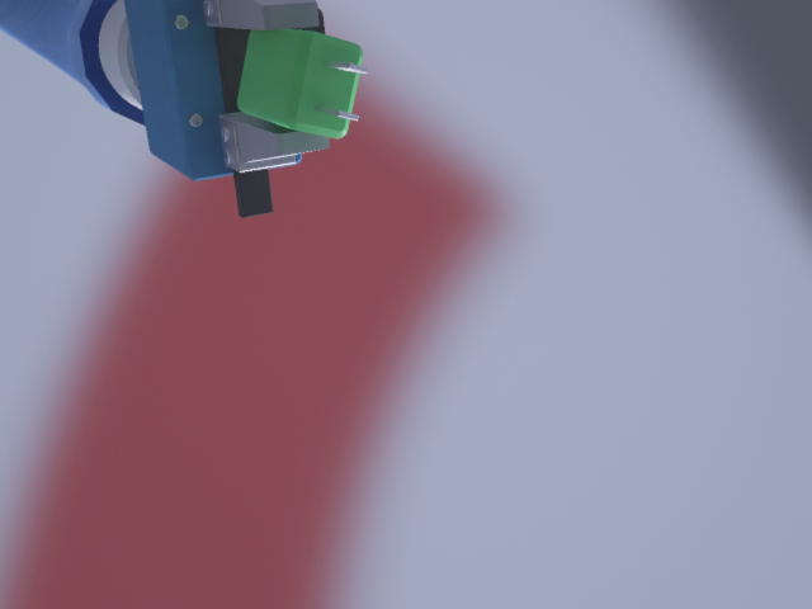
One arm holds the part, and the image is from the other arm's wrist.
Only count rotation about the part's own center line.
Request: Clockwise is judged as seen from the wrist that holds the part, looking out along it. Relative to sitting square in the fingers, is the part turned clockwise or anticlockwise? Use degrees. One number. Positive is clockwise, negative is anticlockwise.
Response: -18.6
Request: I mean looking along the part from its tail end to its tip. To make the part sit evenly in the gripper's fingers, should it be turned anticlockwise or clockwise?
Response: Clockwise
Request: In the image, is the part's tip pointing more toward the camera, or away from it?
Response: Toward
